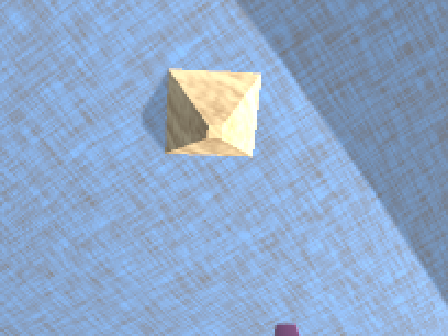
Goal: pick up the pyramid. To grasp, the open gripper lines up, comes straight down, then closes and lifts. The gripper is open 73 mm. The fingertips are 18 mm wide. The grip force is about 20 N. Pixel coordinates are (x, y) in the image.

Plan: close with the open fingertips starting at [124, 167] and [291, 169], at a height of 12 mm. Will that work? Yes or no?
No
